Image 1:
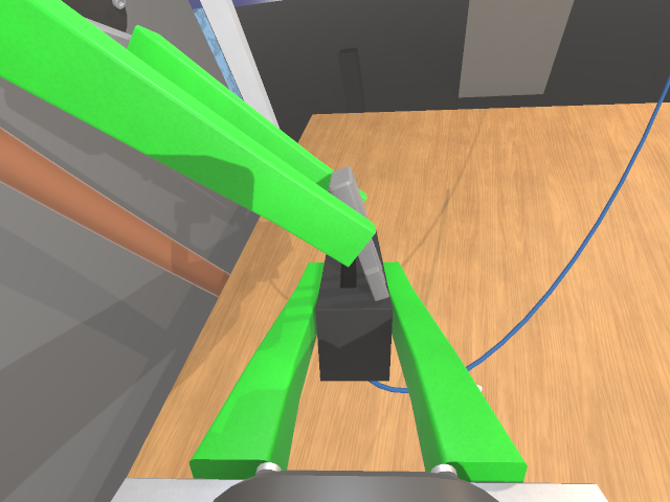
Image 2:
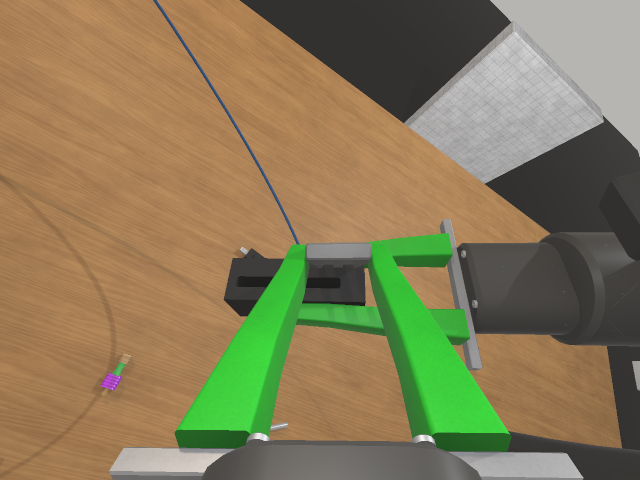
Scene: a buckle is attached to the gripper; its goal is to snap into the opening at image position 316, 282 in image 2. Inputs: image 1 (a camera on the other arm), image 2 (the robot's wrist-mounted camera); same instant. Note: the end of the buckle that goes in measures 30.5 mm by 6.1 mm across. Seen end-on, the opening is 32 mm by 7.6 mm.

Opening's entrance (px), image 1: (348, 271)
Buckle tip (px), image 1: (378, 282)
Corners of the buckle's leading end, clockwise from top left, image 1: (369, 270), (381, 266), (389, 296), (374, 301)
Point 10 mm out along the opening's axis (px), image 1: (348, 252)
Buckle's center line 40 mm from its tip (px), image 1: (348, 198)
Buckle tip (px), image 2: (338, 263)
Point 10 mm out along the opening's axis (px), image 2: (315, 276)
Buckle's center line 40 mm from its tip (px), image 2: (338, 253)
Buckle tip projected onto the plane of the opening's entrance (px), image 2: (338, 264)
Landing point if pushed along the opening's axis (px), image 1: (378, 286)
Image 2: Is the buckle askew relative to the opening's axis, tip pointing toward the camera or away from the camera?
Away
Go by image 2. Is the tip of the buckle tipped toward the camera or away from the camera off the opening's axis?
Away
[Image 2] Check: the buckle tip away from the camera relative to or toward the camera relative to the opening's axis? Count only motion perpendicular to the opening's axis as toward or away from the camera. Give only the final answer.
Away
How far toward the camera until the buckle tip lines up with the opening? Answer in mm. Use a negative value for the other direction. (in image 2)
11.9
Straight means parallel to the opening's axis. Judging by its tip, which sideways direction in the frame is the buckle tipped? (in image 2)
Right
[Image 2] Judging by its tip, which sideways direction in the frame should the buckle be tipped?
Left
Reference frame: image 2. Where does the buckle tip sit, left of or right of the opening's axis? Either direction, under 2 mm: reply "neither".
Right
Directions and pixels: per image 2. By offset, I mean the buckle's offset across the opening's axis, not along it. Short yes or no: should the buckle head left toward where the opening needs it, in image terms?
Yes
